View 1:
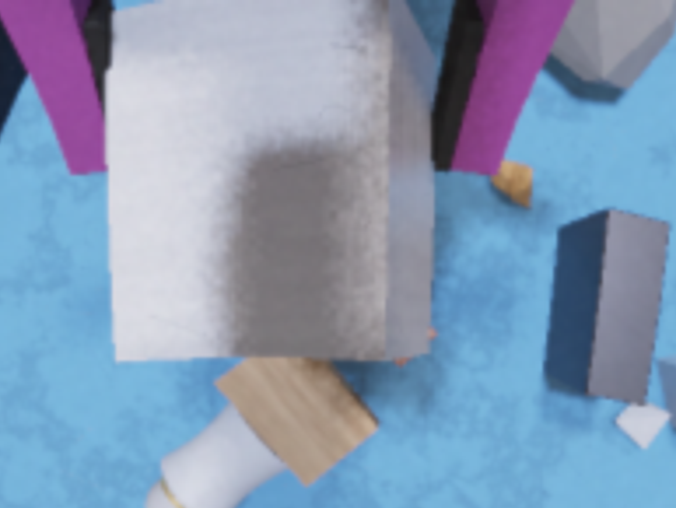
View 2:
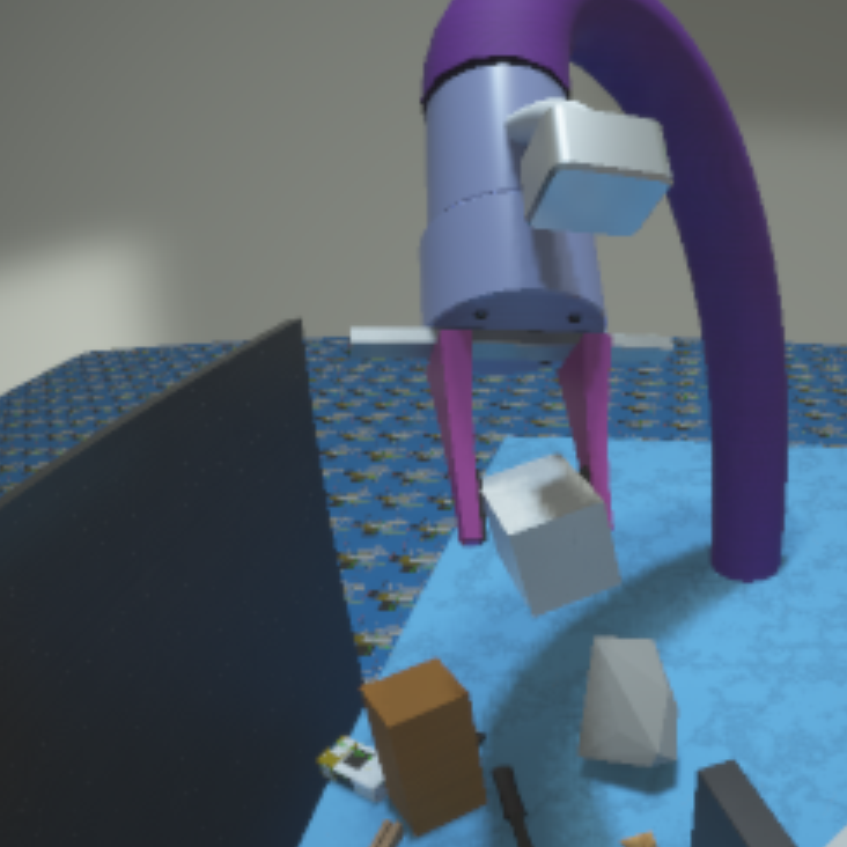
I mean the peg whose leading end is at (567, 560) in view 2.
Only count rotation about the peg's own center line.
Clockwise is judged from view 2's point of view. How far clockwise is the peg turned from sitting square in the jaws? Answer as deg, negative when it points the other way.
-18.2
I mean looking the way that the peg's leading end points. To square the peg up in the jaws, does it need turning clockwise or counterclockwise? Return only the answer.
Counterclockwise
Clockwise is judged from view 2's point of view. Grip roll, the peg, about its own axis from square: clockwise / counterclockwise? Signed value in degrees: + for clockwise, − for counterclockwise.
-18.2
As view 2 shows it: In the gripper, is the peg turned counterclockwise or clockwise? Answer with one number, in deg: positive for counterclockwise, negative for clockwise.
18.2
